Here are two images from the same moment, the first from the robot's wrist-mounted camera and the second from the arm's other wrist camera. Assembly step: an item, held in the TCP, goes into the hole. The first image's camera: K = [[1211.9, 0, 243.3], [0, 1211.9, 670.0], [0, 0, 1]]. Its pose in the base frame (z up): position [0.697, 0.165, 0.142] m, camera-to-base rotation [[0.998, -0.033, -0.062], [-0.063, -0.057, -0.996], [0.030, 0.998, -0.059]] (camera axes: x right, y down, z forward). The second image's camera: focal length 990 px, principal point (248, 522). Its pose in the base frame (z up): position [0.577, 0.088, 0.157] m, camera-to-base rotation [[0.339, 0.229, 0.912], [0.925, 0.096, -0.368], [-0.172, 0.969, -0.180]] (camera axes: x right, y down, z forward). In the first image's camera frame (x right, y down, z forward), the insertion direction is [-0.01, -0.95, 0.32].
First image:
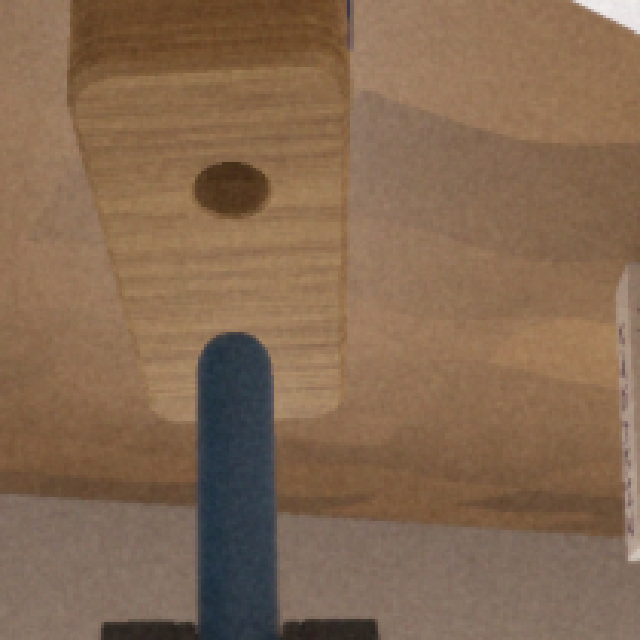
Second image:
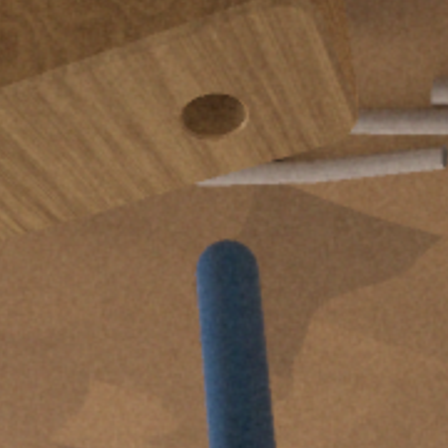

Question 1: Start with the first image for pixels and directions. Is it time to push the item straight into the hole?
Yes. It's lined up and straight, so guide it straight in.
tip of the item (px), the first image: (234, 338)
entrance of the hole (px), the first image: (231, 191)
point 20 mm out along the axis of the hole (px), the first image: (232, 338)
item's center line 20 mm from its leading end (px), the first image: (236, 499)
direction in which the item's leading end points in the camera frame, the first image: [-0.02, -0.95, 0.32]
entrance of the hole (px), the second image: (214, 117)
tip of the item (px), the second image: (225, 244)
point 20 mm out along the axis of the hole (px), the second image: (224, 243)
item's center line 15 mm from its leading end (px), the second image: (233, 345)
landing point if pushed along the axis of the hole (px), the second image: (214, 118)
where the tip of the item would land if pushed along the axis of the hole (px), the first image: (232, 191)
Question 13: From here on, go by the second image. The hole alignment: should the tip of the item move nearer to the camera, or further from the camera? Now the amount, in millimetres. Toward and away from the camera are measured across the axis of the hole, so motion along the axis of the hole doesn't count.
0.2 mm nearer
